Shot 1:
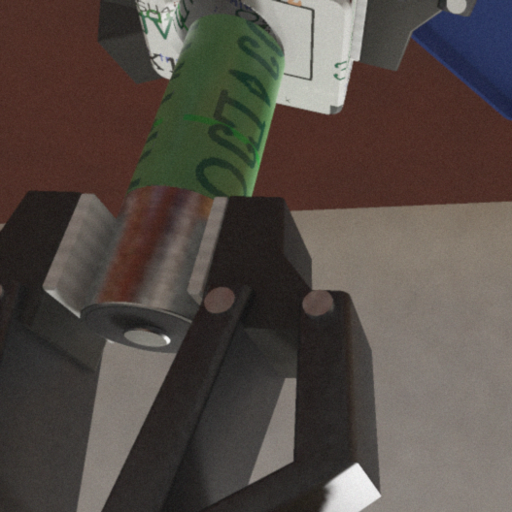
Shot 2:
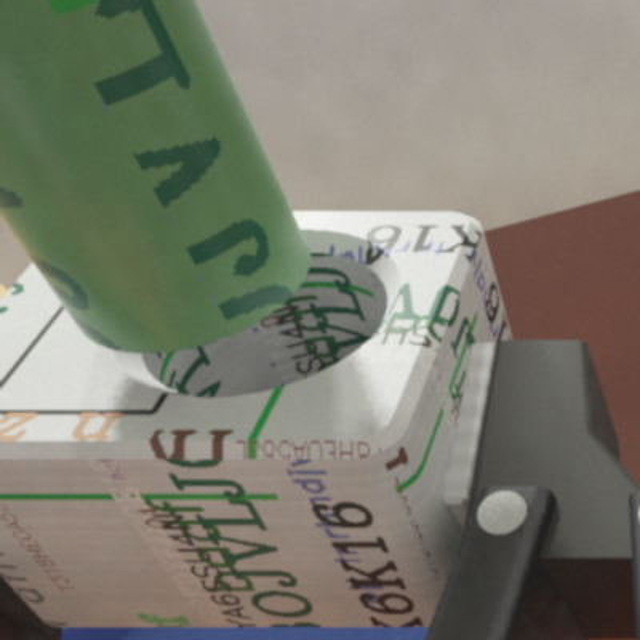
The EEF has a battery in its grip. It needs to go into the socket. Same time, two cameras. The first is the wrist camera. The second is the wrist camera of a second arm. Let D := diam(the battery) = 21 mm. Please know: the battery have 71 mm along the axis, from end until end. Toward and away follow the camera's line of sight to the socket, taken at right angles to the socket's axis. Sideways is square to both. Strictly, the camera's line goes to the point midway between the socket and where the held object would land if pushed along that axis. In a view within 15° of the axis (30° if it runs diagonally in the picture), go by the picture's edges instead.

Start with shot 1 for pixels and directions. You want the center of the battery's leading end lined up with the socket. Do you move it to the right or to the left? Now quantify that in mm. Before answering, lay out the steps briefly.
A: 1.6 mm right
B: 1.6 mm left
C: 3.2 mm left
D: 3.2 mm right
Tip at (237, 52), socket at (224, 41)
Gap along the axis ≈ 4.0 mm
Pushed straight in, it lands at (241, 39)
Its miss has a component of 15.5 px to the right
Scale that way ≈ 4.89 px/mm
Offset = 15.5 / 4.89 = 3.2 mm
Final answer: C
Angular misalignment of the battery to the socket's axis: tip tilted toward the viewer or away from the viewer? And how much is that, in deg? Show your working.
Tip at (237, 52)
50 mm back along its center line: (179, 235)
If it were straight, that would be at (172, 236)
The difference has a component of 2.4 px toward the viewer
At about 2.49 px/mm, that's 2.4 / 2.49 = 1.0 mm
Its tail end leans asin(1.0 / 50) = 1° that way, so its tip points away from the viewer
Final answer: 1° away
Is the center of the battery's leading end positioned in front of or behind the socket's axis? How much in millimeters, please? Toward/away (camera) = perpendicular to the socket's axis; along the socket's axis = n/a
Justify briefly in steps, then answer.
Shot 1: tip at (237, 52), socket at (224, 41)
Shot 2: tip at (197, 283), socket at (261, 305)
Let g be the gap along the axis, d the offset away from shot 1's camera, and s the offset to the right in shot 1
s ≈ 3.2 mm
In shot 1 it looks 0.9 mm out along the axis: 0.72 g + 0.69 d - 0.01 s = 0.9
In shot 2 it looks -4.2 mm across the axis (right is positive): 0.78 d - 0.63 s = -4.2
Solving: g = 4.0 mm, d = -2.8 mm
Final answer: 2.8 mm in front
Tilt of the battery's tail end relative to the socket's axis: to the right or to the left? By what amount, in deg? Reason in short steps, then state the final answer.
Tip at (237, 52)
50 mm back along its center line: (179, 235)
If it were straight, that would be at (172, 236)
The difference has a component of 6.3 px to the right
At about 5.92 px/mm, that's 6.3 / 5.92 = 1.1 mm
Its tail end leans asin(1.1 / 50) = 1° that way, so its tip points to the left
Final answer: 1° right
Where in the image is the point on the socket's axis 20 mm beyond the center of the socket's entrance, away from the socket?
(201, 105)
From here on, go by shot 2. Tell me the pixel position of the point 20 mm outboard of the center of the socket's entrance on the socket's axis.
(172, 119)
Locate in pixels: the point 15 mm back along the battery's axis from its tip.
(116, 141)
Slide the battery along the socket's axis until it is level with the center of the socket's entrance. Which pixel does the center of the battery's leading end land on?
(214, 317)
